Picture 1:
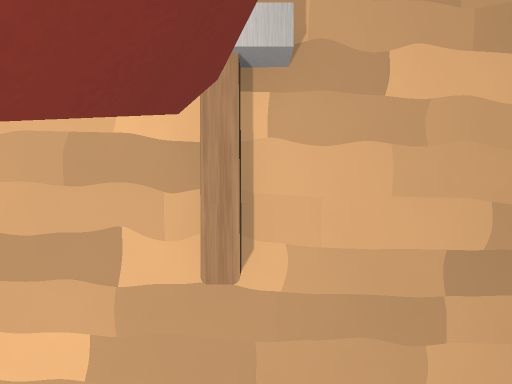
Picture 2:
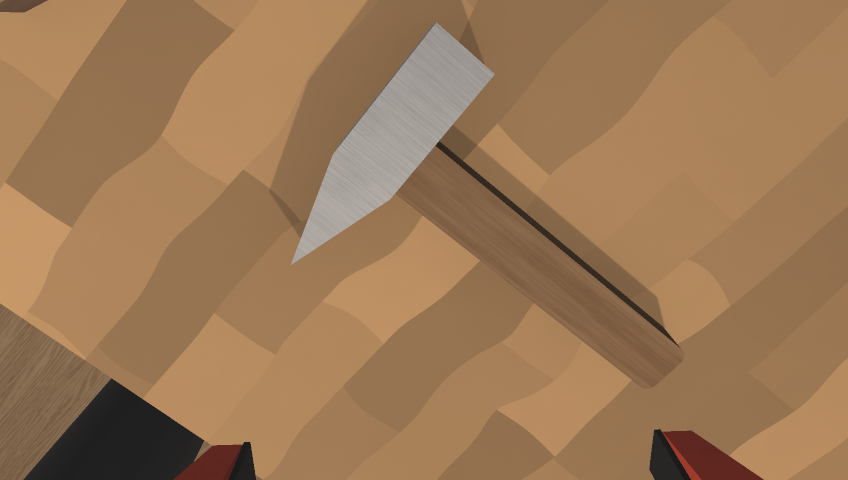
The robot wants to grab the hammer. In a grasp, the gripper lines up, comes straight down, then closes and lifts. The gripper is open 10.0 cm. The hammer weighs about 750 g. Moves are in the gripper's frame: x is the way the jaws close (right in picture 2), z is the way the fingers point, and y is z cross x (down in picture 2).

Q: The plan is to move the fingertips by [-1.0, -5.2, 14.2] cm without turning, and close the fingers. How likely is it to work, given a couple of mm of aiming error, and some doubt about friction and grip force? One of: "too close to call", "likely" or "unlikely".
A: too close to call

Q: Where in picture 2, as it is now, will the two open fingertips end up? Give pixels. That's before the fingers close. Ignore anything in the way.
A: [298, 147] and [521, 141]

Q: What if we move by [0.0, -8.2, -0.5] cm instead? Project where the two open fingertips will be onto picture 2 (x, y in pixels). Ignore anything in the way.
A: [195, 140] and [702, 125]

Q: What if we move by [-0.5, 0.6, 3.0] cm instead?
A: [266, 409] and [596, 399]
